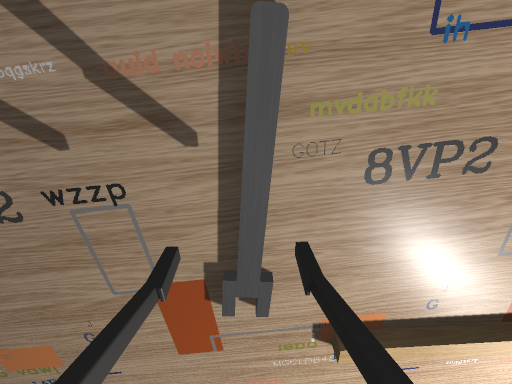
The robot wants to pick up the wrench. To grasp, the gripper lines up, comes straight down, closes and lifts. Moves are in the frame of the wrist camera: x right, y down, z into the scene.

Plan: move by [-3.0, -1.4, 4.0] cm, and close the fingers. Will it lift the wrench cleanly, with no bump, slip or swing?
No
